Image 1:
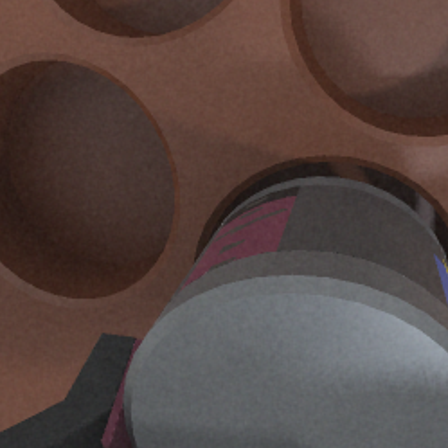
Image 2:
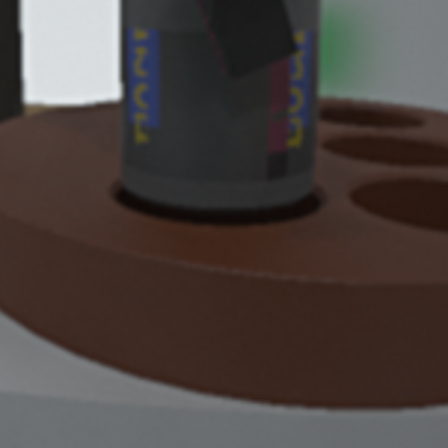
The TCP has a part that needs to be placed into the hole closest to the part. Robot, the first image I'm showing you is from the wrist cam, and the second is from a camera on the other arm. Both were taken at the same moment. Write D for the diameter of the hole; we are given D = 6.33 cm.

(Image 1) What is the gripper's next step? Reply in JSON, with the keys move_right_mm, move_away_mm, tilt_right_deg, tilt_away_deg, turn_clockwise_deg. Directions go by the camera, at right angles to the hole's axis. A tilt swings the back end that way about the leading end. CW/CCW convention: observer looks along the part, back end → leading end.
{"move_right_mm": 1.0, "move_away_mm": -0.2, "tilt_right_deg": 0, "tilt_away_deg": 0, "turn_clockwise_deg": 0}

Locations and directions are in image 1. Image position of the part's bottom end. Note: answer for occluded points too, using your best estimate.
(326, 292)

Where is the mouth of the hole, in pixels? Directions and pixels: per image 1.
(330, 289)

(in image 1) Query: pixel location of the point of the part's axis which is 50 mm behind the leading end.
(309, 410)

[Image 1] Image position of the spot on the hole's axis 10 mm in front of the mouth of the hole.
(328, 307)

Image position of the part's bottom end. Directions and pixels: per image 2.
(217, 184)

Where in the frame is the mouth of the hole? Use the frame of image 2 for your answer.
(218, 190)

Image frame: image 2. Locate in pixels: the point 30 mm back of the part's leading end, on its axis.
(219, 87)

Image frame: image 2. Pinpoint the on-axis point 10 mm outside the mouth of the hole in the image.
(219, 158)

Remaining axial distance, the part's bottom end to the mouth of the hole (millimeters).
1.5 mm

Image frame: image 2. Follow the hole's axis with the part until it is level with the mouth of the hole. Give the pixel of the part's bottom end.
(217, 189)

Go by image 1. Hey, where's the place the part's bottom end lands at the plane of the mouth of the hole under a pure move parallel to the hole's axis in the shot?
(326, 289)
